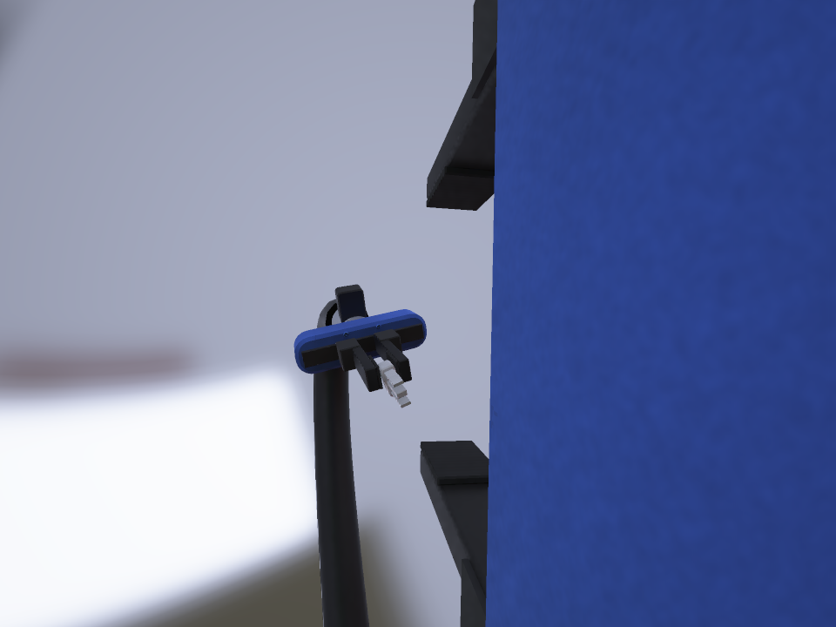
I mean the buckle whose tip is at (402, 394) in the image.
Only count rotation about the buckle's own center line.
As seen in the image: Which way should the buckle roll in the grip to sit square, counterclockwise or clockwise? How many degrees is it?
9 deg clockwise

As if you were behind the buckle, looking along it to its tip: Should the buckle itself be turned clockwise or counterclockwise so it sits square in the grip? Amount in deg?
9 deg counterclockwise

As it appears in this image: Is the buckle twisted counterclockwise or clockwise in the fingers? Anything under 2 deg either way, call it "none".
counterclockwise

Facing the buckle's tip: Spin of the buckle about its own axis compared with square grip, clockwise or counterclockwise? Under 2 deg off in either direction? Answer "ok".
counterclockwise
